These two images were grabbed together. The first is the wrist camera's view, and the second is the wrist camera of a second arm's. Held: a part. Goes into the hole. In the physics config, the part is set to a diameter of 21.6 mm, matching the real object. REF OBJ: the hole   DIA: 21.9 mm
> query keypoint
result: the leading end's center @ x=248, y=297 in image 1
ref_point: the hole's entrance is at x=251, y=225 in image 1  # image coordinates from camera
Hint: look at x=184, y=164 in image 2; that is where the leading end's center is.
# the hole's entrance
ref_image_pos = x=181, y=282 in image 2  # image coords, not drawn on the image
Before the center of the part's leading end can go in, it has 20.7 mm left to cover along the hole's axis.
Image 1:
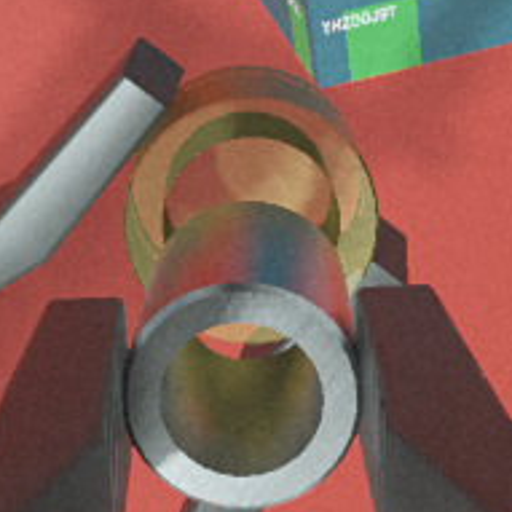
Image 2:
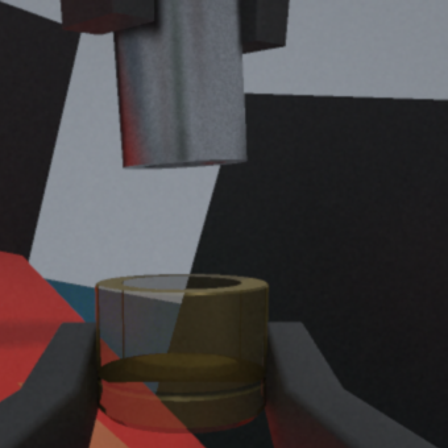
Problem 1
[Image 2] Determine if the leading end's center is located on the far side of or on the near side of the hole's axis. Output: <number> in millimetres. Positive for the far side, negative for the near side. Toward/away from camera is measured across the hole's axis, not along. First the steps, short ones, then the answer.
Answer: Image 2: leading end at x=184, y=164, hole at x=181, y=282
Image 1: leading end at x=248, y=297, hole at x=251, y=225
Let g be the gap along the axis, d the offset away from image 2's camera, and s the offset to the right in image 2
s ≈ 0.5 mm
In image 2 it looks 20.4 mm out along the axis: 0.99 g + 0.11 d = 20.4
In image 1 it looks 7.7 mm out along the axis: 0.28 g - 0.7 d + 0.66 s = 7.7
Solving: g = 20.8 mm, d = -2.2 mm
Answer: -2.2

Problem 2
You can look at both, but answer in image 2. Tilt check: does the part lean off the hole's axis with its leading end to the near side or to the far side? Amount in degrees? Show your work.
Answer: If it were straight, the part would be seen about 93° from end-on
It's seen about 93° from end-on
Its tail end leans 93 - 93 = 0°
Answer: 0°

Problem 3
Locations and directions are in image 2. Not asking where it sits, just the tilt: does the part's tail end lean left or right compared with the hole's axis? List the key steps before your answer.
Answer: Leading end at x=184, y=164
20 mm back along its center line: x=177, y=43
If it were straight, that would be at x=184, y=42
The difference has a component of 7.1 px left
At about 5.93 px/mm, that's 7.1 / 5.93 = 1.2 mm
Its tail end leans asin(1.2 / 20) = 3° that way, so its leading end points right
Answer: left
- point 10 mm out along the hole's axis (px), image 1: x=253, y=249
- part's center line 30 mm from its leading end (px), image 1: x=241, y=396
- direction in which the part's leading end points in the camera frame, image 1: [0.03, -0.31, 0.95]
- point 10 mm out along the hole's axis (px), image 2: x=181, y=226
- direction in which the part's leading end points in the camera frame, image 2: [0.06, 0.98, 0.18]
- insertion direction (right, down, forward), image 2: [0.00, 0.98, 0.18]
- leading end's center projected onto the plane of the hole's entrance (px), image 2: x=184, y=283
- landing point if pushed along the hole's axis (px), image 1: x=244, y=241

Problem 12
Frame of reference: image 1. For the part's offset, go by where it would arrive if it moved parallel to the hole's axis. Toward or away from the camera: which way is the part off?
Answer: Away from the camera

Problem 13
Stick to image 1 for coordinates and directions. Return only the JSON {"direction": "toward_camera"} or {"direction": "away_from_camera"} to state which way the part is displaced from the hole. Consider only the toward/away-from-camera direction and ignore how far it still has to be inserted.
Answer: {"direction": "away_from_camera"}

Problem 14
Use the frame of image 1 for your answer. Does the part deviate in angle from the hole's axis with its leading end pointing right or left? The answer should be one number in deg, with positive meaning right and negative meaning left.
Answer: 3

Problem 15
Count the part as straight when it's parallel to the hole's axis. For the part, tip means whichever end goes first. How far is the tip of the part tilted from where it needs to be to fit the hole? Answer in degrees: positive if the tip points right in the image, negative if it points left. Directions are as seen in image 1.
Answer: +3°
